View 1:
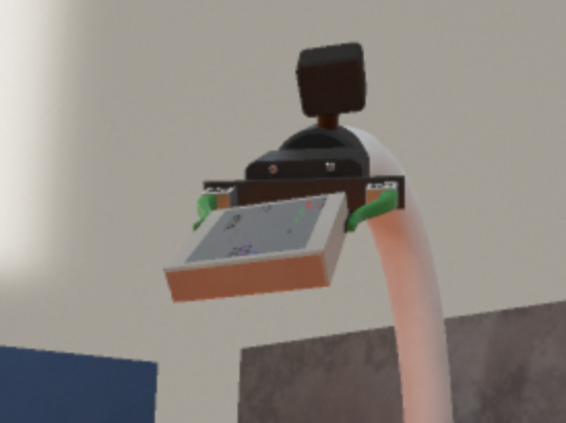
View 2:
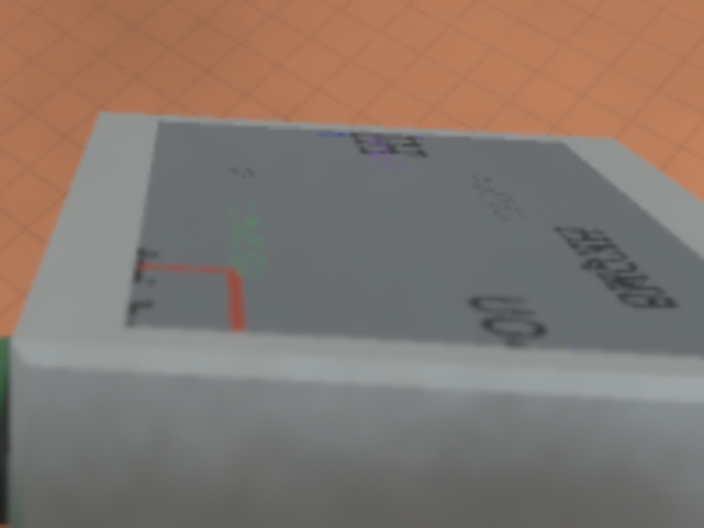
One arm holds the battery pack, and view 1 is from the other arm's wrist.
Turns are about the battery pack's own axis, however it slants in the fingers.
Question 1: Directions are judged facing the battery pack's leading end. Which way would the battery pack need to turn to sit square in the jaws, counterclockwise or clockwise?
Clockwise
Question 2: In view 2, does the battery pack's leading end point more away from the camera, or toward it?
Away
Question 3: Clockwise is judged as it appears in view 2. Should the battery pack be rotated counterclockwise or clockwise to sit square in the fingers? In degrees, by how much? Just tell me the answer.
6.5 degrees counterclockwise
